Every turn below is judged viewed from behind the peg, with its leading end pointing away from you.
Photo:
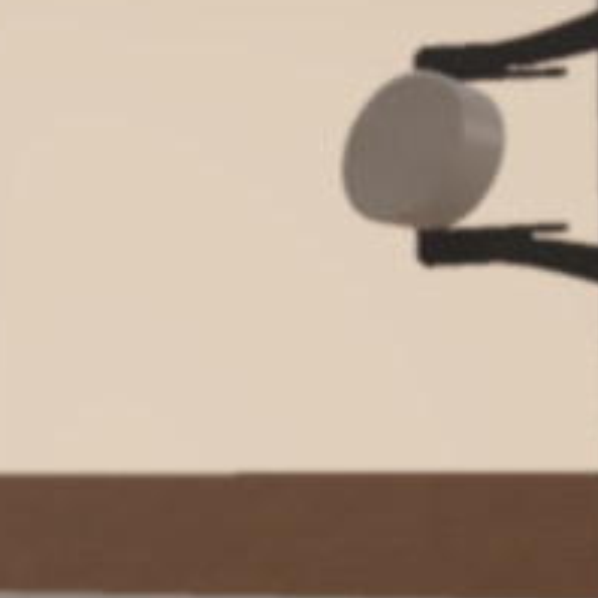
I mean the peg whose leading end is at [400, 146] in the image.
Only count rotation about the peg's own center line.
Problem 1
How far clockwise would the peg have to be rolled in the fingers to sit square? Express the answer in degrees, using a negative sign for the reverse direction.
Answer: 27
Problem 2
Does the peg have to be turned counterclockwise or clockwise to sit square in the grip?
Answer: Clockwise
